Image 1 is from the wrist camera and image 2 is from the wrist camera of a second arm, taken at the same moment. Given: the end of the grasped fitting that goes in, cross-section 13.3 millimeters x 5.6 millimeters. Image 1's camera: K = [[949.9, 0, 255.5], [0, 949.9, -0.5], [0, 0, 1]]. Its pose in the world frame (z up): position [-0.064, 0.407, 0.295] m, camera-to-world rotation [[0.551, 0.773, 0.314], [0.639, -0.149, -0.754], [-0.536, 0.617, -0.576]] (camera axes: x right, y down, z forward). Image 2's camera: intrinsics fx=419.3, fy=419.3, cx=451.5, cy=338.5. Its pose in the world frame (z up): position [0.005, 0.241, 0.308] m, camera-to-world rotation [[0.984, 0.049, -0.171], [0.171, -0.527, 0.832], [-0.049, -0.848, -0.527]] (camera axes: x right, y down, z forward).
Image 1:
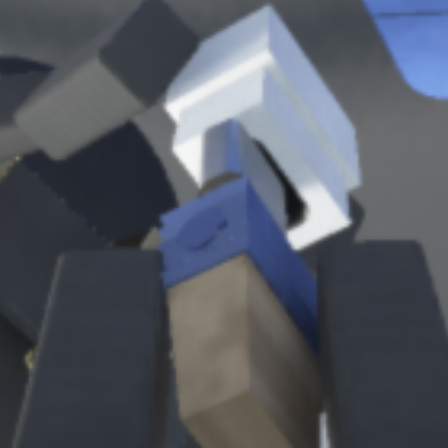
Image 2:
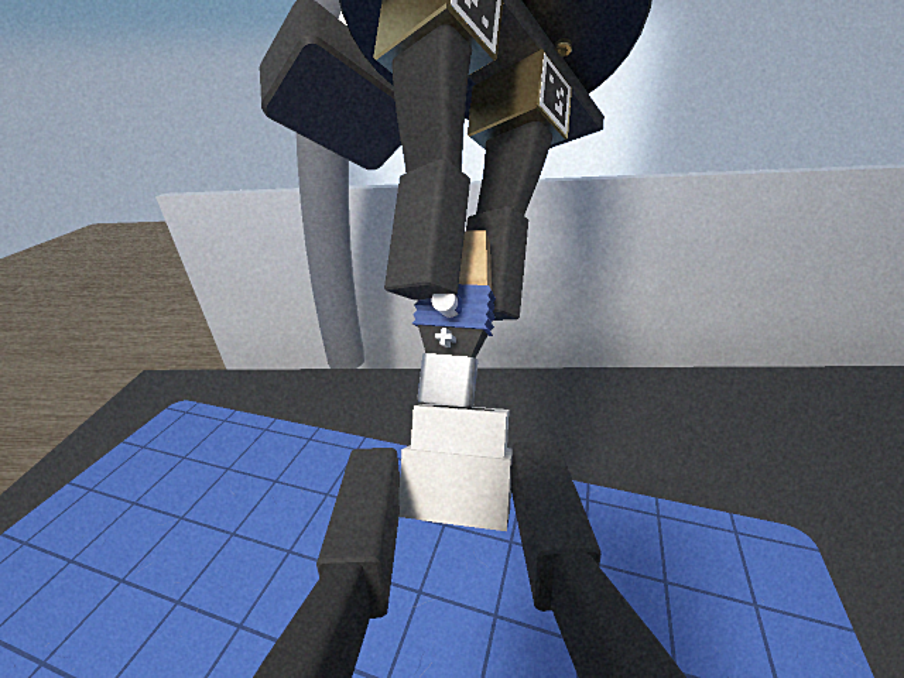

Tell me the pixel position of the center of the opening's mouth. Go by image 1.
(262, 187)

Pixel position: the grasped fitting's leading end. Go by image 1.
(242, 162)

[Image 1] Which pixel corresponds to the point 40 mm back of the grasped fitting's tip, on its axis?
(250, 429)

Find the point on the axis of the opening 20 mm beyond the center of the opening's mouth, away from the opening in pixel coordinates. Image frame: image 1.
(257, 297)

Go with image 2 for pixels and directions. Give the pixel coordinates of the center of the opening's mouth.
(463, 407)

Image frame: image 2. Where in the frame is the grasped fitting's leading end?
(445, 404)

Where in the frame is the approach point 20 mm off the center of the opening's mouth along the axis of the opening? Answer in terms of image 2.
(468, 324)

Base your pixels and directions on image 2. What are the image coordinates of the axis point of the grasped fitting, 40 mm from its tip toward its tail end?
(463, 244)

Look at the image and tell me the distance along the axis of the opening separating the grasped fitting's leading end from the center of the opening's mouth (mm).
0 mm

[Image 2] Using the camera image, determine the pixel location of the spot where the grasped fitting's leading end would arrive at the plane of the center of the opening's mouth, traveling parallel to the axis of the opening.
(444, 406)

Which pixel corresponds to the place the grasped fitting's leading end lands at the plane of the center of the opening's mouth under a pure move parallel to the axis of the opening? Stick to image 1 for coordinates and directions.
(242, 160)

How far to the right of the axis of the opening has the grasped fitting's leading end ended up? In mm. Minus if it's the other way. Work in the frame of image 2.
-4

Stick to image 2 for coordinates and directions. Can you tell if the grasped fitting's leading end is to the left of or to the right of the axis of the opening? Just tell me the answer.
Left

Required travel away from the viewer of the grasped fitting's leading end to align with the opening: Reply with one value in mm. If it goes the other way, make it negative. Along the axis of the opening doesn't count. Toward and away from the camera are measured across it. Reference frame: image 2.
-1

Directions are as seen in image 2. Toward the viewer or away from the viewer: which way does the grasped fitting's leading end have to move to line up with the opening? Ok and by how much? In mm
Toward, 1 mm

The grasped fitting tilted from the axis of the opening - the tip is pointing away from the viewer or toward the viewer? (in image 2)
Toward

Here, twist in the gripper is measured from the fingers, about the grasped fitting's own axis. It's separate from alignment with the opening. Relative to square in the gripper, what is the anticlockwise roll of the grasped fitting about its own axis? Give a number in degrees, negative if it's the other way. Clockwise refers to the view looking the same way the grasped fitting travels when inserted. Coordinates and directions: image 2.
27.9

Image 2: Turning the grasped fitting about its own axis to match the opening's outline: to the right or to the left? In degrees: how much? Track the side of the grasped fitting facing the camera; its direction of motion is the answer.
Right, 3.8°

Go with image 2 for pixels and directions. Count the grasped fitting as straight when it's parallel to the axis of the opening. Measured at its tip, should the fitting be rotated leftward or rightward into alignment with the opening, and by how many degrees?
Rightward, 2.7°

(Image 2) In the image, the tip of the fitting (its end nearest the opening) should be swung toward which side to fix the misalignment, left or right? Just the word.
right
